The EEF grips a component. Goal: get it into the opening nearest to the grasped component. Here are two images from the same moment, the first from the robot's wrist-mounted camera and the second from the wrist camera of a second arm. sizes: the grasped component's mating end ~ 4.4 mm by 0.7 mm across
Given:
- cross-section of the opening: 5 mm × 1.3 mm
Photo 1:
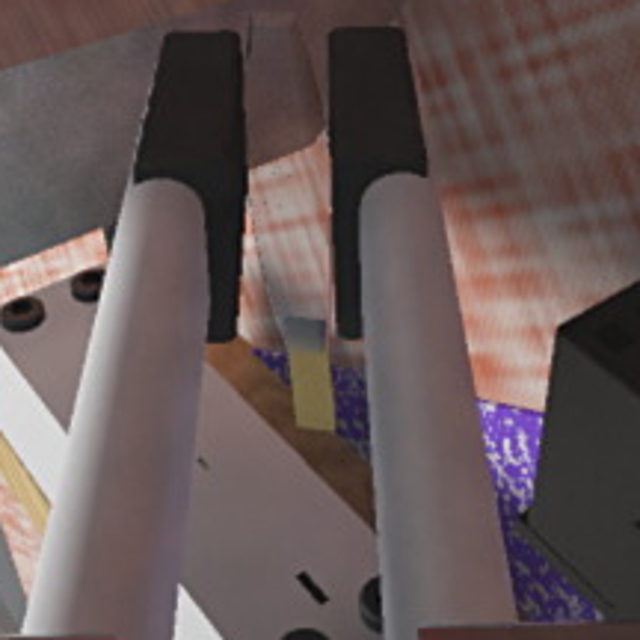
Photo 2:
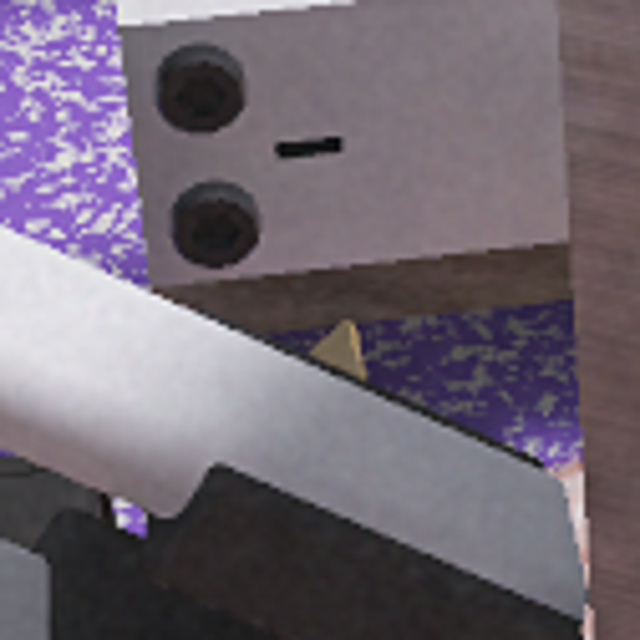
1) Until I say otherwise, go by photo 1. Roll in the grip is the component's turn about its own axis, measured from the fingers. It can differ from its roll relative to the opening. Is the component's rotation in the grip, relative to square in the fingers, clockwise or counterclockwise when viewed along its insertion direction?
Clockwise

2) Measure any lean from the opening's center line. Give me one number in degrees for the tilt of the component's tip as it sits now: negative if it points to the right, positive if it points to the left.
-4°

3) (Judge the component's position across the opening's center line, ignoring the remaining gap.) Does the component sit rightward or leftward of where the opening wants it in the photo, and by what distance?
Rightward, 1.1 mm

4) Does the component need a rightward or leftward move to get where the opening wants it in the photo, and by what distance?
Leftward, 1.1 mm

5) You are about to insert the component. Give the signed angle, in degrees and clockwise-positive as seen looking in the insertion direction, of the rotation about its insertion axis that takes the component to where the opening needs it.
+38°

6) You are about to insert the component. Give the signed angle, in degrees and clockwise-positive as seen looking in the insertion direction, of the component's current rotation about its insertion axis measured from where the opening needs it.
-38°
